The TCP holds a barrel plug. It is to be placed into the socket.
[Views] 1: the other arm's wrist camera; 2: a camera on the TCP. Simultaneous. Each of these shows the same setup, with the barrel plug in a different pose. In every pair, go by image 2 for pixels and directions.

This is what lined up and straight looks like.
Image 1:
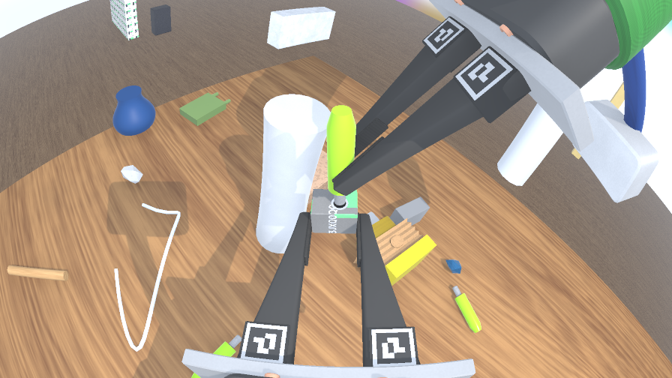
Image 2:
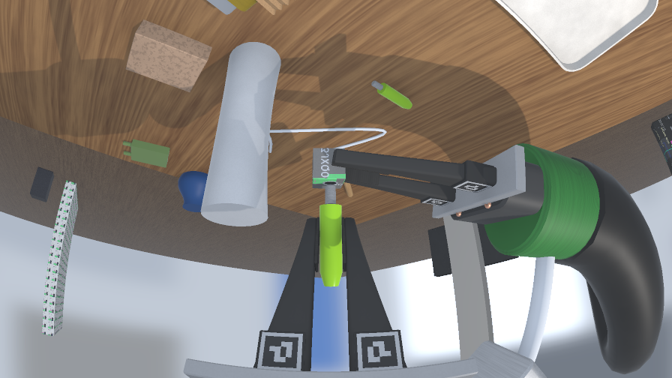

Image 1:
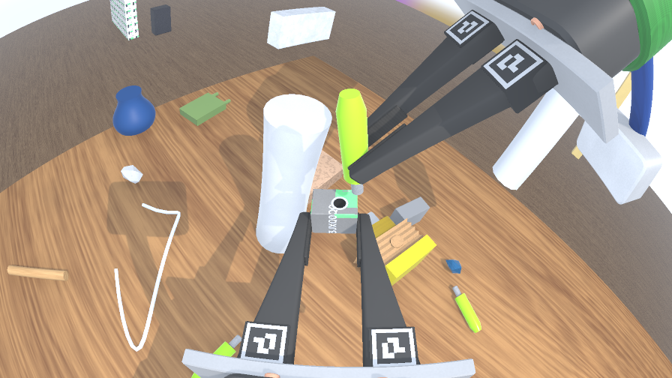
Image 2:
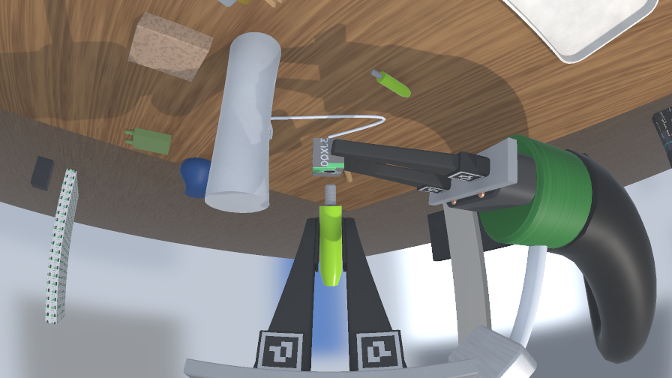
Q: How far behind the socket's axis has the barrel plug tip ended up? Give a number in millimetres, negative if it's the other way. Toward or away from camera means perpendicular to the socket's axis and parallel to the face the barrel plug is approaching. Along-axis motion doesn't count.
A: -8.2

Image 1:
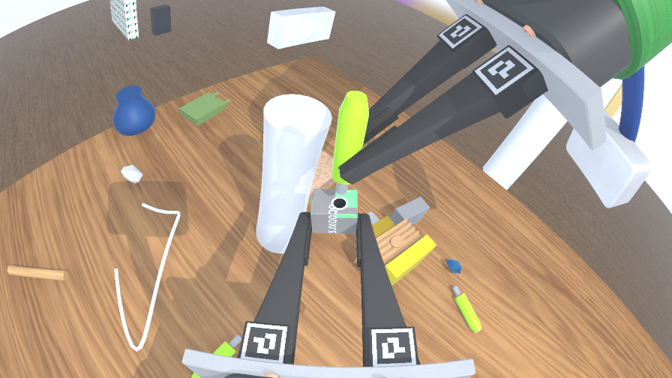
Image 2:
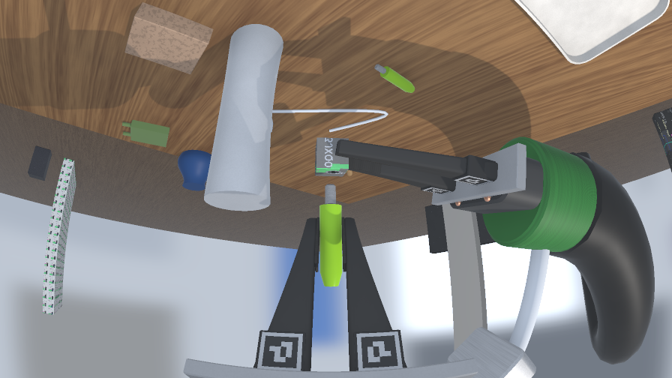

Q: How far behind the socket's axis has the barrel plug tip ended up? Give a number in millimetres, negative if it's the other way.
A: -0.7

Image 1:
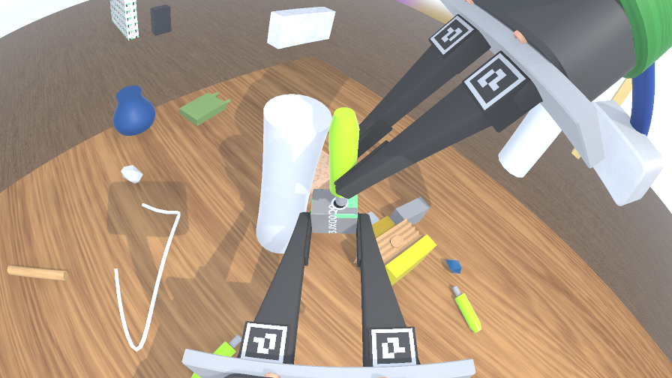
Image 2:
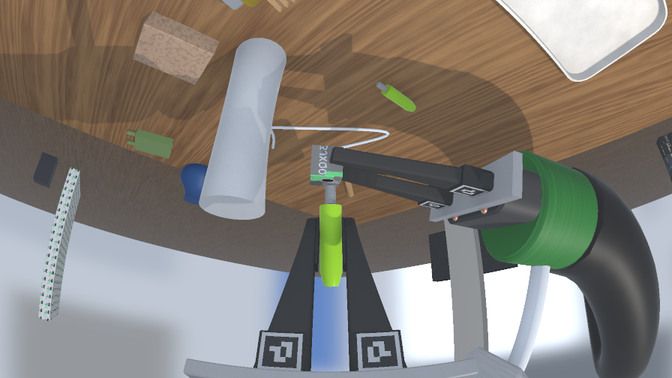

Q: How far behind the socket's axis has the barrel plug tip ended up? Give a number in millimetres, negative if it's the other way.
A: -0.8
